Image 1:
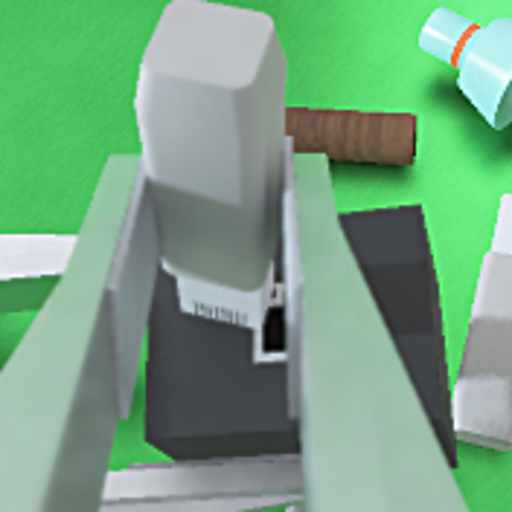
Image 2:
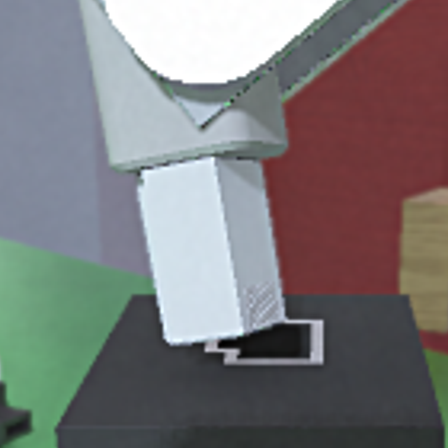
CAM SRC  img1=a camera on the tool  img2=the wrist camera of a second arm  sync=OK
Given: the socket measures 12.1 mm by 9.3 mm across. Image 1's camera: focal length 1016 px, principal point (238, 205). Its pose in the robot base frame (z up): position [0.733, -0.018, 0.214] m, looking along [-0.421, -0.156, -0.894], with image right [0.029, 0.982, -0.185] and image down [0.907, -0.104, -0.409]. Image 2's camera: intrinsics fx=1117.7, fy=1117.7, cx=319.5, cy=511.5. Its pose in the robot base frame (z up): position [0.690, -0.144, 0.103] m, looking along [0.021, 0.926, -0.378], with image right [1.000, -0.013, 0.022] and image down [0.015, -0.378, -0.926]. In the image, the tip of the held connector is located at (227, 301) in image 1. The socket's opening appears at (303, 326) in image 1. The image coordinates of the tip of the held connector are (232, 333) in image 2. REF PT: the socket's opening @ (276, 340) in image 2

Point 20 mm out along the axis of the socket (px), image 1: (272, 276)
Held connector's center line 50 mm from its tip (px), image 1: (210, 60)
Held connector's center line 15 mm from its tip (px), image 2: (203, 163)
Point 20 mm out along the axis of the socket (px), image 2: (272, 132)
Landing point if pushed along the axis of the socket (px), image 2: (233, 373)
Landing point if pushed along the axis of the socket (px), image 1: (234, 310)
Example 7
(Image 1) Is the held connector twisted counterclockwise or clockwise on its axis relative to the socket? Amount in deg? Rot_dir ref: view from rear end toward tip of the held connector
Clockwise, 16 degrees
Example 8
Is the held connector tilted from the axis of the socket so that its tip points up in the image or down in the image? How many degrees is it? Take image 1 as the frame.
Down, 9 degrees
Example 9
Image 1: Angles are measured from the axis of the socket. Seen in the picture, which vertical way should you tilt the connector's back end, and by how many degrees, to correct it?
Down, 9°
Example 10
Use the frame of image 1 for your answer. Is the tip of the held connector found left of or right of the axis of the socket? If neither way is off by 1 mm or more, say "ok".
Left
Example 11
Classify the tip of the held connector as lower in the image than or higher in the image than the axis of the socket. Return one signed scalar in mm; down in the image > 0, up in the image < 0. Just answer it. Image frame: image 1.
-3
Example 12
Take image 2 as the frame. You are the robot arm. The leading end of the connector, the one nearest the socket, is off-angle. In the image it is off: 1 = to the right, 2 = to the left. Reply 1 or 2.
1
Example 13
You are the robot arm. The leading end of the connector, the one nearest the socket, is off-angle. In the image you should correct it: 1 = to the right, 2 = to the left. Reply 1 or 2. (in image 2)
2
